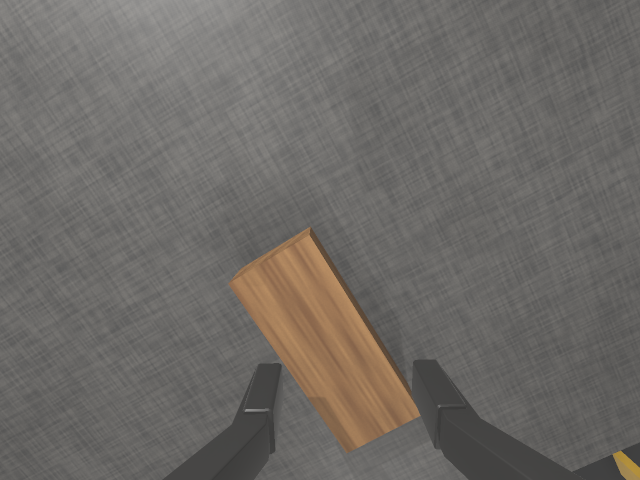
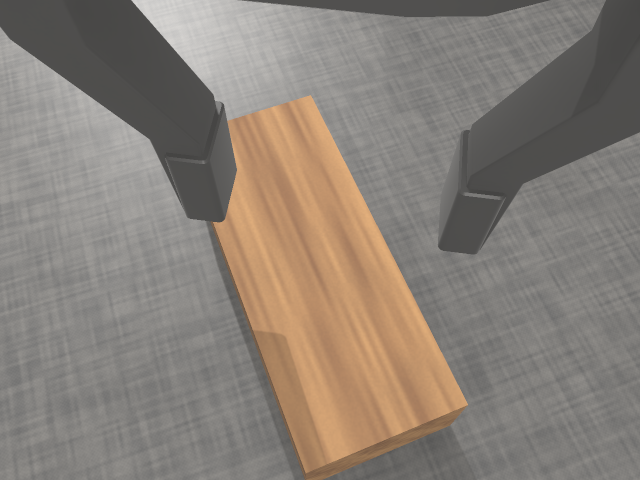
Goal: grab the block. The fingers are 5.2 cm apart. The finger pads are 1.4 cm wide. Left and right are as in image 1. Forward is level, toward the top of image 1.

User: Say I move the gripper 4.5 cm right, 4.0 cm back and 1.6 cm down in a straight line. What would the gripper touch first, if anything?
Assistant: Nothing
